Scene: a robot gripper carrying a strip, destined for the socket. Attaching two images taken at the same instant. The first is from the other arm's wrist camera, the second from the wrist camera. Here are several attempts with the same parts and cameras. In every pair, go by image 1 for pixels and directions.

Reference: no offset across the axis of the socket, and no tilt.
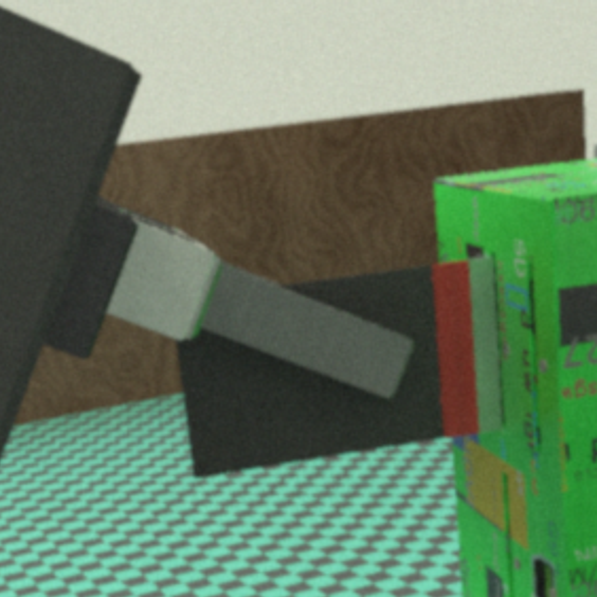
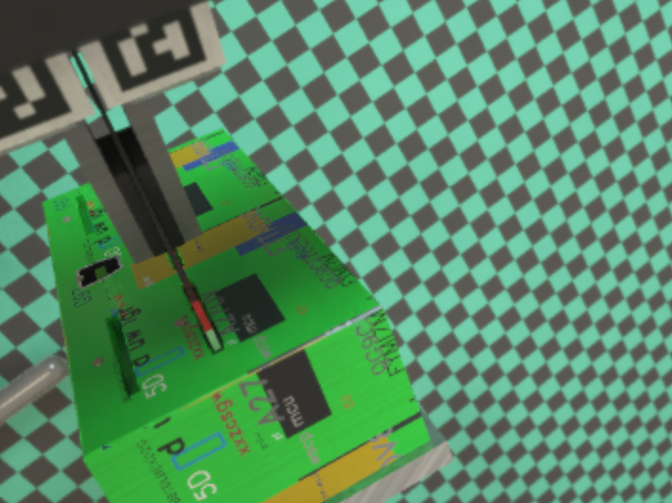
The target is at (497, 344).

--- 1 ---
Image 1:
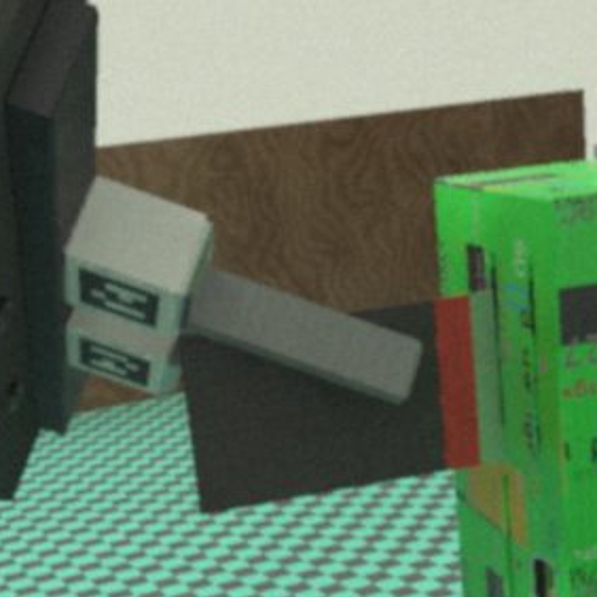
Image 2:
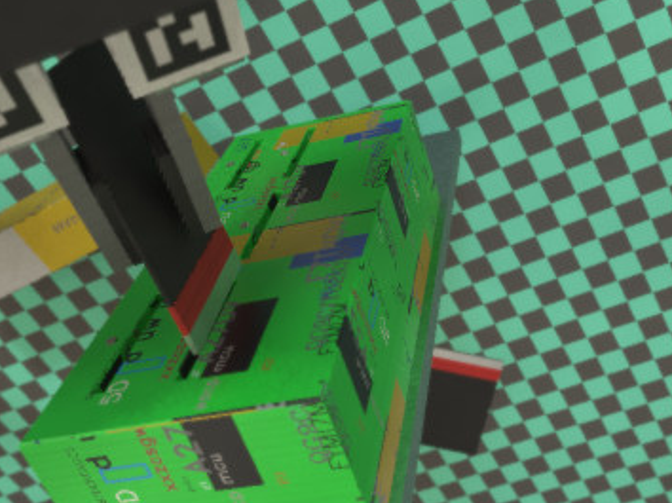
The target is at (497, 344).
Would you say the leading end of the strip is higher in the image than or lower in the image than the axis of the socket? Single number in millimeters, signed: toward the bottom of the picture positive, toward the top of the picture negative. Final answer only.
5.3
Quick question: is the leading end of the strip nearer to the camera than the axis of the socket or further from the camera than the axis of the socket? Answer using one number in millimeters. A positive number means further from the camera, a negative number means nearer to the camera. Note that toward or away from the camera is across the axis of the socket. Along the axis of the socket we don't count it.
1.7
